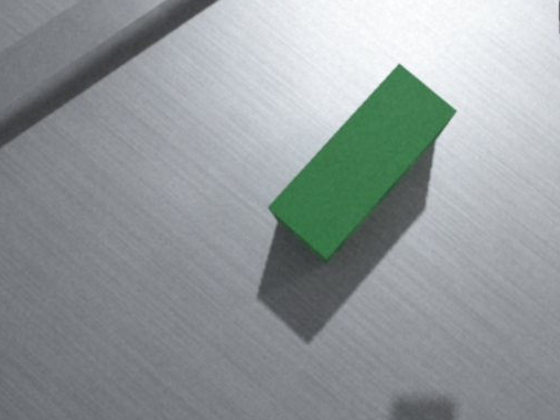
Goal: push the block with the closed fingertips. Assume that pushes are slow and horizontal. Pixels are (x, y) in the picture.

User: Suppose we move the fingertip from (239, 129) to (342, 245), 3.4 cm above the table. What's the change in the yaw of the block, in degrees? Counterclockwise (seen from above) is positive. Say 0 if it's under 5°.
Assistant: 48
